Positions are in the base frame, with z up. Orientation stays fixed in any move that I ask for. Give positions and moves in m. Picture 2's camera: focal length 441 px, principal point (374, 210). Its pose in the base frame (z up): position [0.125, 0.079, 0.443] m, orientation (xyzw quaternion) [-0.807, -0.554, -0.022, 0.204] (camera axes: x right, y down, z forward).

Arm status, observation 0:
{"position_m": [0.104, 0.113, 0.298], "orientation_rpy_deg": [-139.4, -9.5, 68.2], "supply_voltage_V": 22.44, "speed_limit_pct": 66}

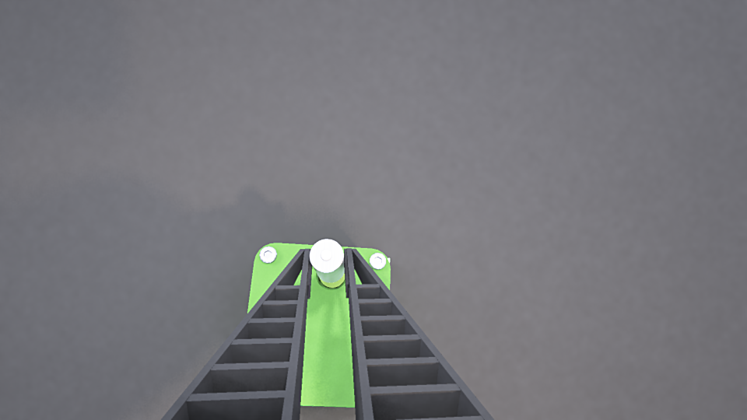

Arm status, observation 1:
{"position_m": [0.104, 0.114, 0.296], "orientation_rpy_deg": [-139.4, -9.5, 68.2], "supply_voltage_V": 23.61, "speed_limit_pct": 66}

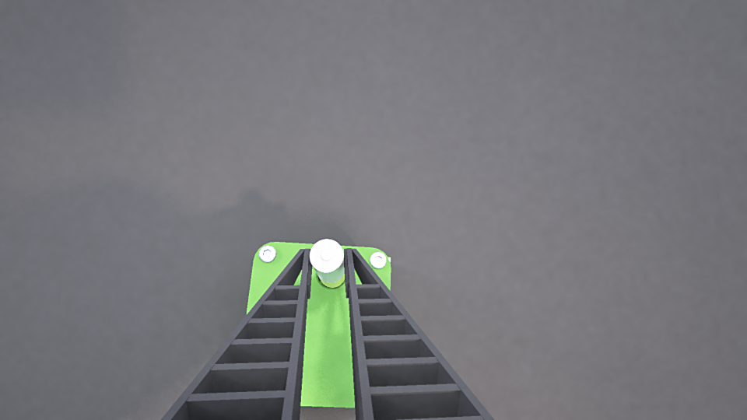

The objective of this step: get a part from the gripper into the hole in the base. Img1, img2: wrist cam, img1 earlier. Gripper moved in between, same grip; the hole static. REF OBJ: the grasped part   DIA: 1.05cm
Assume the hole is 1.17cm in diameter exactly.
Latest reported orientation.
[-139.4, -9.5, 68.2]
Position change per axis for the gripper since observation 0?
[0.000, 0.001, -0.002]
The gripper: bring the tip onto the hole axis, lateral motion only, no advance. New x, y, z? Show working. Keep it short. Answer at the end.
Now at [0.104, 0.114, 0.296]
Move by [-0.001, 0.000, 0.000]
x: 0.104 - 0.001 = 0.103
y: 0.114 + 0.000 = 0.114
z: 0.296 + 0.000 = 0.296
Answer: [0.103, 0.114, 0.296]
